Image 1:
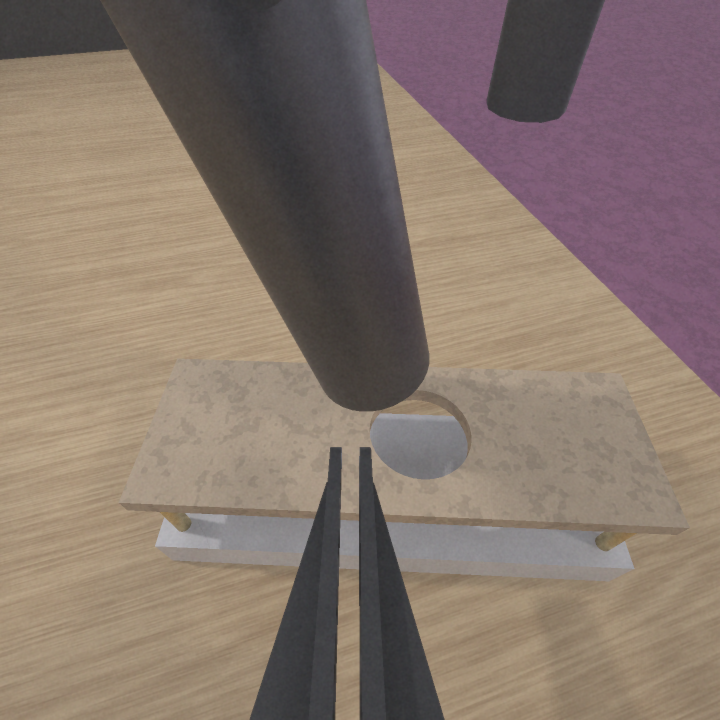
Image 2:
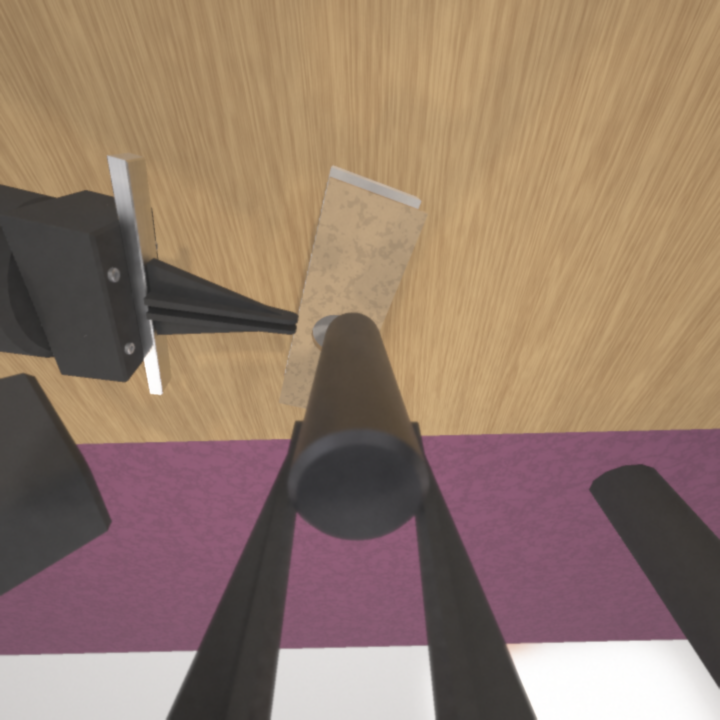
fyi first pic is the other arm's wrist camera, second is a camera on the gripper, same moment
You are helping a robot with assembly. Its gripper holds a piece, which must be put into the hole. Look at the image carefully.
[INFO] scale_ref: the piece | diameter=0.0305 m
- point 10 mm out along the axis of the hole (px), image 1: (424, 413)
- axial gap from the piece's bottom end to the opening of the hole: 22.3 mm
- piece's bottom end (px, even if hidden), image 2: (352, 338)
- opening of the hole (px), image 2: (335, 336)
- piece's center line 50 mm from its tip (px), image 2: (354, 376)
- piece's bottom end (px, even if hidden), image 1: (374, 366)
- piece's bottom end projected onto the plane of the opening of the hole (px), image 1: (371, 410)
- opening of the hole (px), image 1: (420, 431)

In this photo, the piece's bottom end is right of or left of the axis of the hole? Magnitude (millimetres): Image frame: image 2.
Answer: right, 9.9 mm

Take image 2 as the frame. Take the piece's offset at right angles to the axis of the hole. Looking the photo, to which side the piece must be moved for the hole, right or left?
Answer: Left

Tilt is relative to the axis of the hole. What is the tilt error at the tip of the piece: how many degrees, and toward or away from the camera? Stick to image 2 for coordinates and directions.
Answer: 14.2° away from the camera
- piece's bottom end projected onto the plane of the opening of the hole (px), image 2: (352, 319)
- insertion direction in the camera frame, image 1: [0.00, 0.63, 0.77]

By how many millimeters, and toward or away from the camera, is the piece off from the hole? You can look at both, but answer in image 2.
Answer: 12.8 mm toward the camera.

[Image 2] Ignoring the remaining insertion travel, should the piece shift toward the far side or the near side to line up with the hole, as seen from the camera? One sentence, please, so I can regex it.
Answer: It should shift toward the far side.
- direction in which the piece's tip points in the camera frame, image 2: [-0.04, -0.37, 0.93]
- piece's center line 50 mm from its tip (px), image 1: (316, 207)

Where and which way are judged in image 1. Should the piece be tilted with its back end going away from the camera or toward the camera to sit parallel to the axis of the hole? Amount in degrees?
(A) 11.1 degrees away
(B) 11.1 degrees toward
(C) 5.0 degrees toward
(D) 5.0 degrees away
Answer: D

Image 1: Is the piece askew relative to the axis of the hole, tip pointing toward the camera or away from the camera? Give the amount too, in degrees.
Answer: away, 5.0 degrees
